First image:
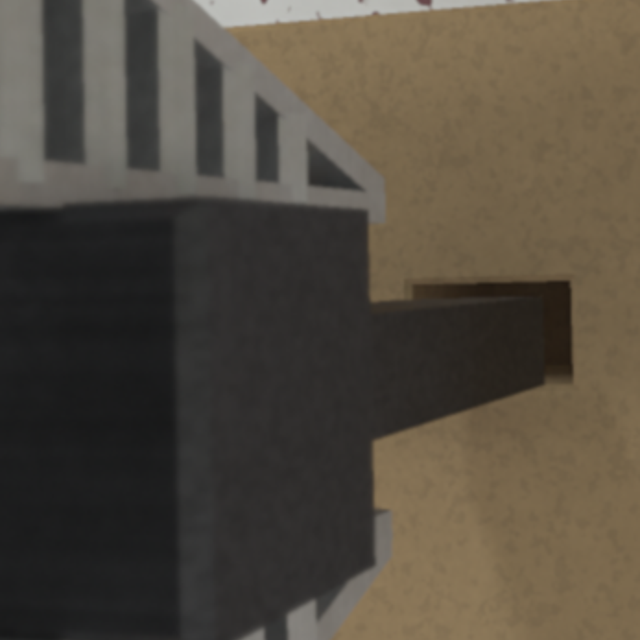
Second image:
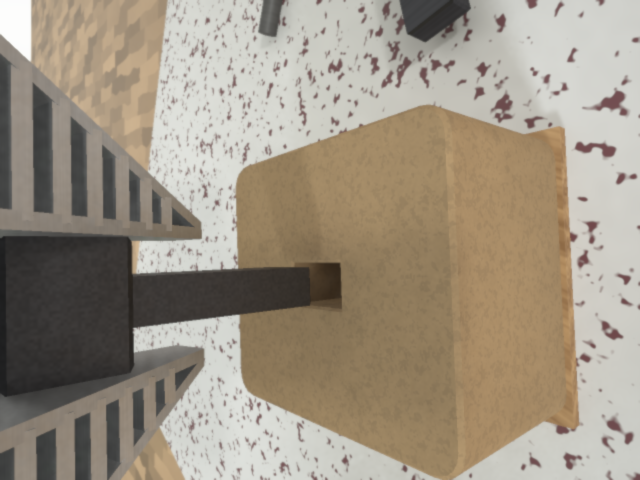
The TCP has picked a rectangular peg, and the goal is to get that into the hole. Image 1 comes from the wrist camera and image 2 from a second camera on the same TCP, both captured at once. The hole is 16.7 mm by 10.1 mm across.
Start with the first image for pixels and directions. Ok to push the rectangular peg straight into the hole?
Yes. It's lined up and straight, so guide it straight in.
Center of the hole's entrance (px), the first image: (489, 333)
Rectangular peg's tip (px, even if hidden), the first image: (471, 341)
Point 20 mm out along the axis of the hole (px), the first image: (394, 348)
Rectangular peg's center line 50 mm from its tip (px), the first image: (58, 415)
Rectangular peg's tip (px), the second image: (290, 284)
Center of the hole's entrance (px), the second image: (314, 284)
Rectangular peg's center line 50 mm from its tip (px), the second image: (20, 307)
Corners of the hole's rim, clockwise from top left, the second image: (292, 262), (338, 262), (340, 309), (293, 303)
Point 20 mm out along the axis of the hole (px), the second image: (237, 291)
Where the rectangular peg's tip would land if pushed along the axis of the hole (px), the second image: (312, 283)
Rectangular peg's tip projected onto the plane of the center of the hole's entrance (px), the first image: (496, 337)
